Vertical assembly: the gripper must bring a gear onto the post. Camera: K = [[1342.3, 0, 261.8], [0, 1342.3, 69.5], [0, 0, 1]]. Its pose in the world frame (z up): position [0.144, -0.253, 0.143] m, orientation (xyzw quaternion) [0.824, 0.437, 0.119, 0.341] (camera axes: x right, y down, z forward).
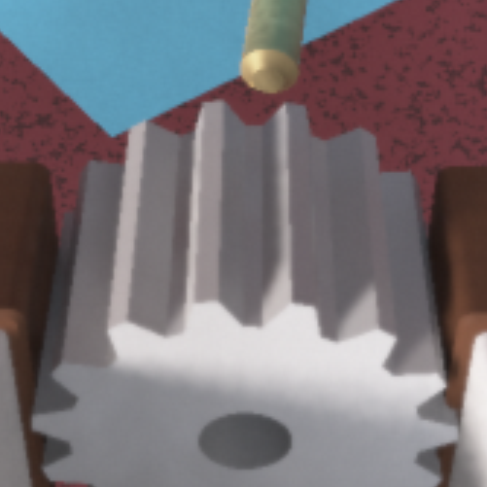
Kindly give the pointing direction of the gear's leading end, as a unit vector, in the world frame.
[-0.02, -0.11, -0.99]
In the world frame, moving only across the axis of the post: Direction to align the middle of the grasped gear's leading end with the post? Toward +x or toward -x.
+x
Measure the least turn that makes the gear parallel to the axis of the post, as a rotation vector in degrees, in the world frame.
[7, -1, 0]
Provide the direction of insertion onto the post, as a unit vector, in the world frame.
[0.00, 0.00, -1.00]
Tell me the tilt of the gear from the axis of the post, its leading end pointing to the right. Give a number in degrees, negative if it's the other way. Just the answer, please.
-5.7
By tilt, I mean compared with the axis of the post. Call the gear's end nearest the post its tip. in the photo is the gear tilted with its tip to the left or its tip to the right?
left
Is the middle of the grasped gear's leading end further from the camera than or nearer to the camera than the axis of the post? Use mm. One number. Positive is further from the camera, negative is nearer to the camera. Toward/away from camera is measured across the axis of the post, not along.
-2.0
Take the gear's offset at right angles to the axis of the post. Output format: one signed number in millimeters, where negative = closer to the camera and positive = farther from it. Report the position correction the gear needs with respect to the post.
2.0
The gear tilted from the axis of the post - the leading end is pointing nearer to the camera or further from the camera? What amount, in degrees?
further, 3.5 degrees
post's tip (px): (267, 80)
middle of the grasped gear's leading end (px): (246, 238)
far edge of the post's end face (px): (266, 91)
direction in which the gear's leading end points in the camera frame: [0.00, -0.63, 0.78]
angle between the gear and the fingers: 0.0 degrees
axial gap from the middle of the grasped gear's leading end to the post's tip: 23.4 mm
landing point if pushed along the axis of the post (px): (271, 66)
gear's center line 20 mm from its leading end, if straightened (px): (219, 429)
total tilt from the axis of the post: 6.7 degrees
